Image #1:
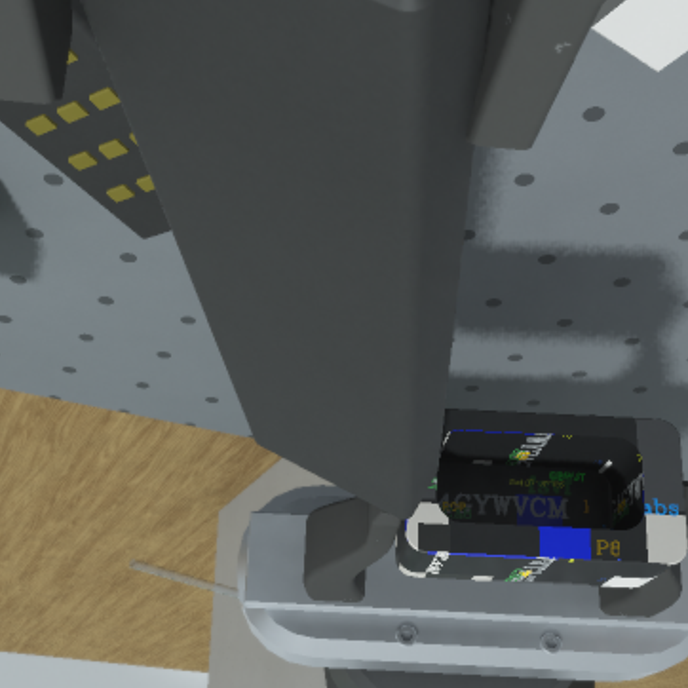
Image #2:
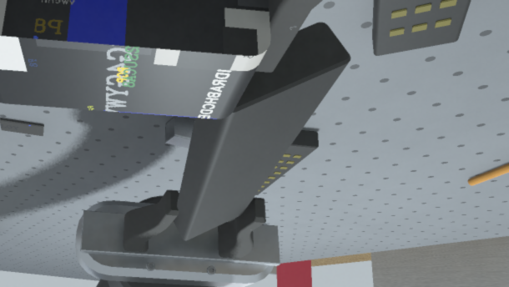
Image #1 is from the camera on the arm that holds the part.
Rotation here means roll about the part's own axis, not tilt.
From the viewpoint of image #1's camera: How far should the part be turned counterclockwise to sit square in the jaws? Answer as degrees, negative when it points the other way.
+27
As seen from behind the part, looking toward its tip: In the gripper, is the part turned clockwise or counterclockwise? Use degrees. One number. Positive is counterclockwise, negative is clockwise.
-27
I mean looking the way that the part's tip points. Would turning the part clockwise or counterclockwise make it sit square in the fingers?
counterclockwise
